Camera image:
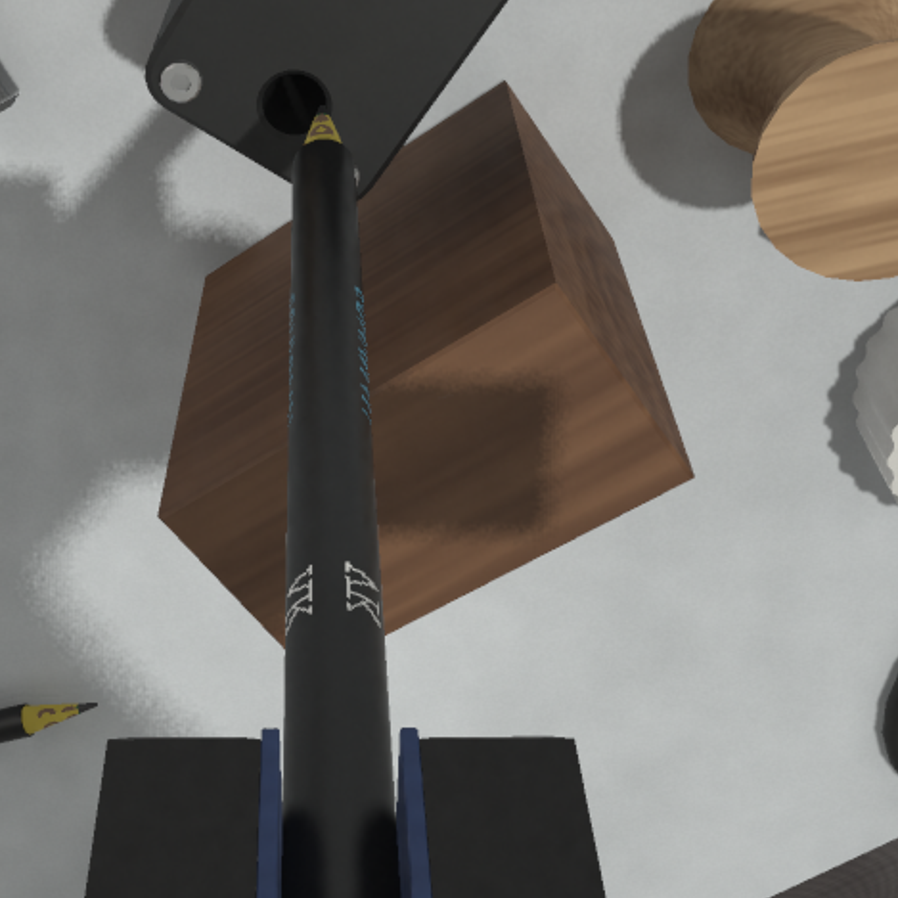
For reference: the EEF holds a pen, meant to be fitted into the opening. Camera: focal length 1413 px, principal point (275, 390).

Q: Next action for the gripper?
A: Tilt the pen's back end 2° left and 3° to the near side, pivoting on its leading end. Shift the pen 4.0 mm left and 2.0 mm to the far side. Then slide it straight in.
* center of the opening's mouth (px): (294, 106)
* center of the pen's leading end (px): (322, 107)
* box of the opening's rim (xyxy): [262, 75, 326, 136]
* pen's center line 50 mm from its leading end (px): (326, 297)
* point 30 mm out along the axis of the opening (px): (284, 193)
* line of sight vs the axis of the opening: 21°

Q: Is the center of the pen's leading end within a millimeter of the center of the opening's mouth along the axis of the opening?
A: no
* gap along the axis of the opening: 4.8 mm
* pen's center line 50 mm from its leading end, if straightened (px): (311, 272)
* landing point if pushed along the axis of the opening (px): (323, 95)
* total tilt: 4°
